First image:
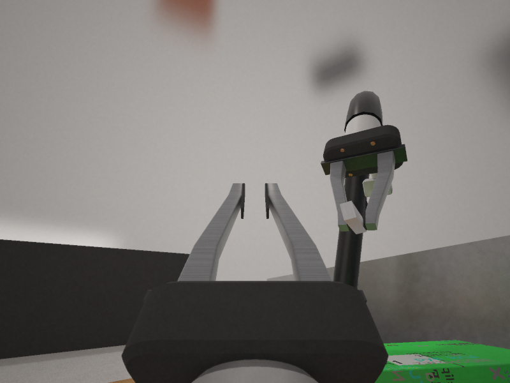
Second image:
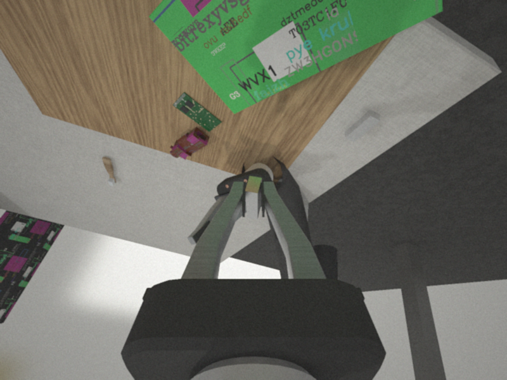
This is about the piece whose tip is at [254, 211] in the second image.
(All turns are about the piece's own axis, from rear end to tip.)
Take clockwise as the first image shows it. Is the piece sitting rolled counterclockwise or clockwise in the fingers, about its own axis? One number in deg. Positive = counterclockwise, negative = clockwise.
13.0

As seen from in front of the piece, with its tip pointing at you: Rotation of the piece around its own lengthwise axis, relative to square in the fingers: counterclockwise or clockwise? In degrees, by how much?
13.0° counterclockwise

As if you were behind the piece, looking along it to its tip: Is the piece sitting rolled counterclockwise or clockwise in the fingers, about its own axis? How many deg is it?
13.0° clockwise
